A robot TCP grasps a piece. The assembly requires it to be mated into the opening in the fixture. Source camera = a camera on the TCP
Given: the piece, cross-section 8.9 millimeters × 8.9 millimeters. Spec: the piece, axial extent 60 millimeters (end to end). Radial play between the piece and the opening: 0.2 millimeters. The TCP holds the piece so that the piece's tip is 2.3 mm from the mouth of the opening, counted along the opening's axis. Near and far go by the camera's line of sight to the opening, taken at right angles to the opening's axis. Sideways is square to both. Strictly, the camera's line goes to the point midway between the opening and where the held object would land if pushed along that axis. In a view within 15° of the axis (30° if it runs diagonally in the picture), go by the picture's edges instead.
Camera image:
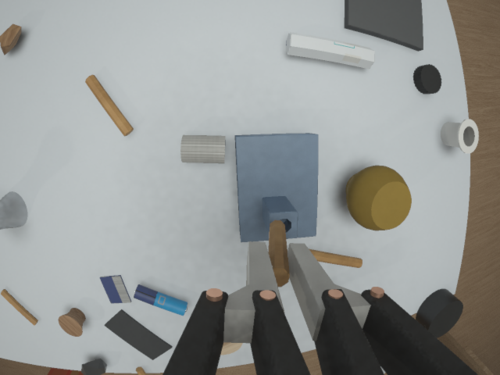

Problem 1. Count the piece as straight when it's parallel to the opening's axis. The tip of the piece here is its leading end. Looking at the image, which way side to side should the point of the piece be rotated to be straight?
Left
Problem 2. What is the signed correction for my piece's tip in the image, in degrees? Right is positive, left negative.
-8°
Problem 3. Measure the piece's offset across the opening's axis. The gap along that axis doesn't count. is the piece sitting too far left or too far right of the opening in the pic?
too far left
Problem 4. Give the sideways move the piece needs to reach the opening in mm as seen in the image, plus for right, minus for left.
+4.0 mm
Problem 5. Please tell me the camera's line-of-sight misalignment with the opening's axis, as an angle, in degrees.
25 degrees
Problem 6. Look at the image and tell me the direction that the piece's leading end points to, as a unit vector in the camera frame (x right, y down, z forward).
[0.09, -0.21, 0.97]
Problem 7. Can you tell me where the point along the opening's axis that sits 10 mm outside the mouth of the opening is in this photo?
[287, 232]
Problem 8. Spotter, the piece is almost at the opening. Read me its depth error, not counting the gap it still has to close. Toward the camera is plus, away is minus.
+2.4 mm
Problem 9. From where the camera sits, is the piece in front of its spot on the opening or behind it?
in front
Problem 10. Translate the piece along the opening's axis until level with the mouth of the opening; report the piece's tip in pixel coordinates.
[276, 225]
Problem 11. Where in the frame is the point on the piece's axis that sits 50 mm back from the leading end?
[277, 266]
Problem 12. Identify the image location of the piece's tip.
[277, 226]
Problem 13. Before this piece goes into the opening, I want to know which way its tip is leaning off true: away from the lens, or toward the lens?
Away from the lens
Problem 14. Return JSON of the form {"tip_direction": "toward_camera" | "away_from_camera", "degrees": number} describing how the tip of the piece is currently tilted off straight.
{"tip_direction": "away_from_camera", "degrees": 6}
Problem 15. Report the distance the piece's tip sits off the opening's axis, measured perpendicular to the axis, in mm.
4.7 mm
